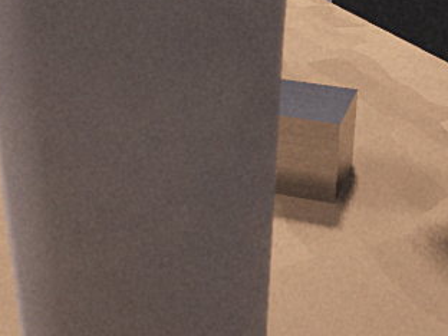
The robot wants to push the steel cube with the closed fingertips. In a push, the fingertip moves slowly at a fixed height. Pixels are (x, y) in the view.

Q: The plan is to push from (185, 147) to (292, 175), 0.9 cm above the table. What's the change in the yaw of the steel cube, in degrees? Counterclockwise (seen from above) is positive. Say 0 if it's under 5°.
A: 40
